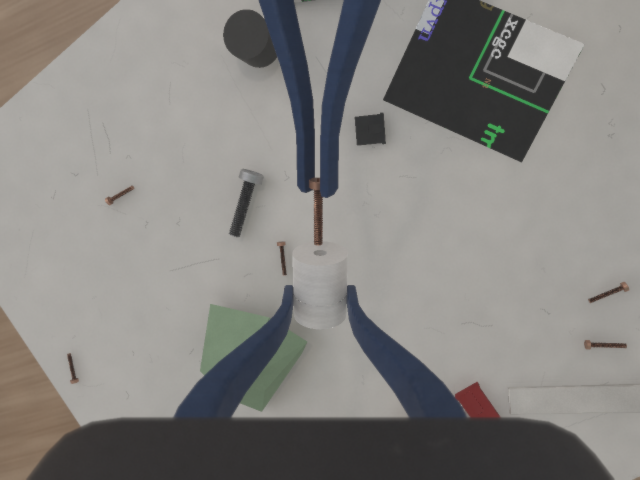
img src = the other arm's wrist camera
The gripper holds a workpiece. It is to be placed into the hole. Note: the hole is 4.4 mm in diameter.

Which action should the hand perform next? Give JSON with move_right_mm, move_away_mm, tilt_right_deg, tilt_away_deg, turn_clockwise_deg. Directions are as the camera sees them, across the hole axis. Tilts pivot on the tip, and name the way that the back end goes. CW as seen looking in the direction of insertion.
{"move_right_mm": 0.6, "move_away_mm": 0.0, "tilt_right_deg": 0, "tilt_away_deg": 0, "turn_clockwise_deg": 0}
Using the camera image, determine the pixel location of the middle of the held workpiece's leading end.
(318, 244)
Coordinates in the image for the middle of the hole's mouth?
(320, 252)
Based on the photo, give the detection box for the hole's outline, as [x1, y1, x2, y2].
[313, 249, 326, 255]
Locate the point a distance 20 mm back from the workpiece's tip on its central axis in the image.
(318, 185)
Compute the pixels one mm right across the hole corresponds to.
3.0
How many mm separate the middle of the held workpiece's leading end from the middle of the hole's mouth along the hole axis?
3 mm
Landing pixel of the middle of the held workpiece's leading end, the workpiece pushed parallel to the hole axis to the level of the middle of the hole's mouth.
(318, 252)
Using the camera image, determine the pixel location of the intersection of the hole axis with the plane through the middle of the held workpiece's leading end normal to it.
(320, 243)
